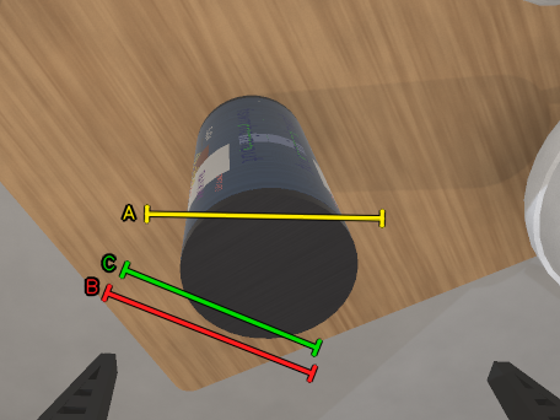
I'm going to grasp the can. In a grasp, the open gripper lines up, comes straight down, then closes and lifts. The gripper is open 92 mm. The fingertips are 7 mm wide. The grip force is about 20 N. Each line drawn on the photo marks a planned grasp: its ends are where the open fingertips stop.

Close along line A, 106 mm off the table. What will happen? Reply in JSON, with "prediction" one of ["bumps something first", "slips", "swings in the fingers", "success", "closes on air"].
{"prediction": "success"}
